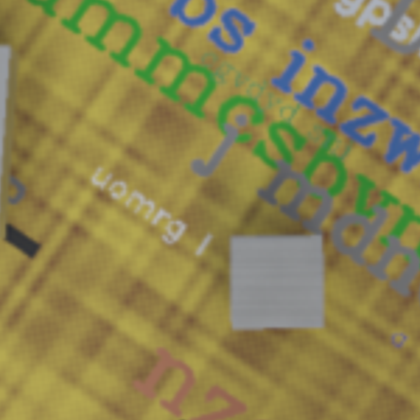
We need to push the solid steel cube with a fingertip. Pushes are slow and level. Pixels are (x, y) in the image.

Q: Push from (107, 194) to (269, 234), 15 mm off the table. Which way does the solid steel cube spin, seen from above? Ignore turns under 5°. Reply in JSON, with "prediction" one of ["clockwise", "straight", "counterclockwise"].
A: {"prediction": "clockwise"}
